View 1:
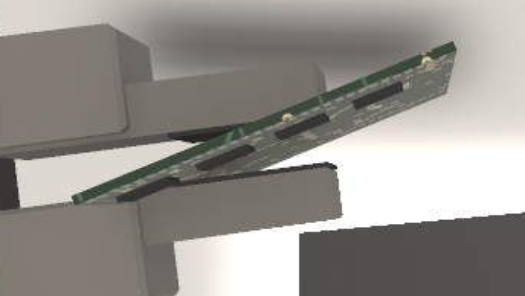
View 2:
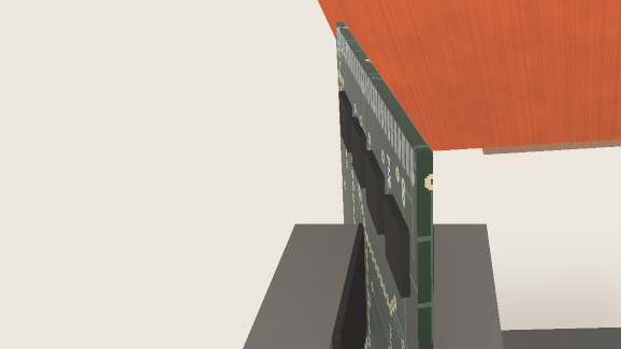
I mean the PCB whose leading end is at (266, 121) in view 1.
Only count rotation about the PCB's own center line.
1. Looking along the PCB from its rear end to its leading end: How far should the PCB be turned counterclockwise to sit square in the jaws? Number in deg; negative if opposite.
14.9

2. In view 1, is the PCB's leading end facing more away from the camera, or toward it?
Toward
